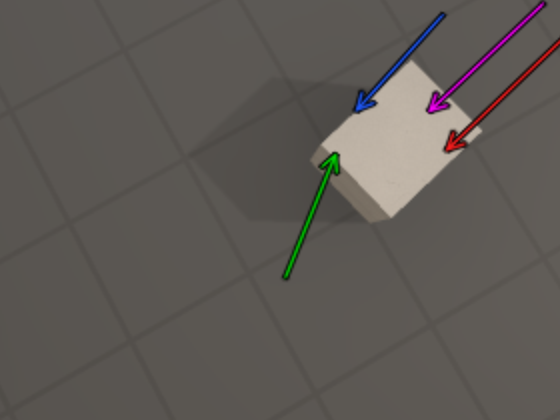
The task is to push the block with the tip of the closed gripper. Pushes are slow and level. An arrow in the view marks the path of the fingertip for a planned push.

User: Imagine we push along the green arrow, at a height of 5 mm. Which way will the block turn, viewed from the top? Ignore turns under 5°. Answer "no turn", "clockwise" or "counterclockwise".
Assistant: clockwise
